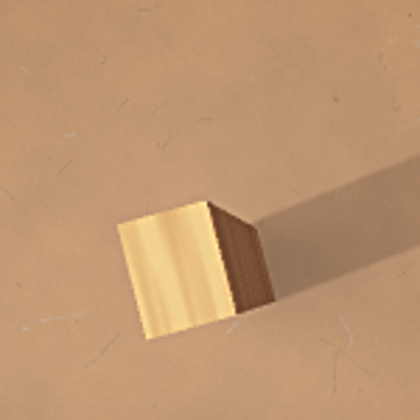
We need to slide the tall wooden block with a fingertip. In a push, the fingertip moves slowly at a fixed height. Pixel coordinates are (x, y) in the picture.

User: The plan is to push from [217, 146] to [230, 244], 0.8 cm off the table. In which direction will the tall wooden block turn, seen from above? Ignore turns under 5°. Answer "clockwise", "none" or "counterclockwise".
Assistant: none
